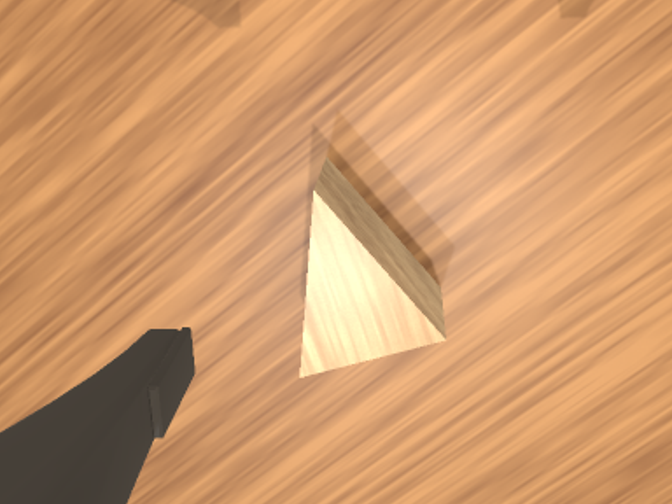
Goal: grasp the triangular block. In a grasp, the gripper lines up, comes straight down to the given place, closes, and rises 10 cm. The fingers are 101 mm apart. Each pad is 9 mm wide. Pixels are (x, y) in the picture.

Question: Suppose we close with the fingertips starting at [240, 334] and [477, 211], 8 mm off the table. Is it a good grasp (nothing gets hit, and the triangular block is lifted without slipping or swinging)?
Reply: Yes.
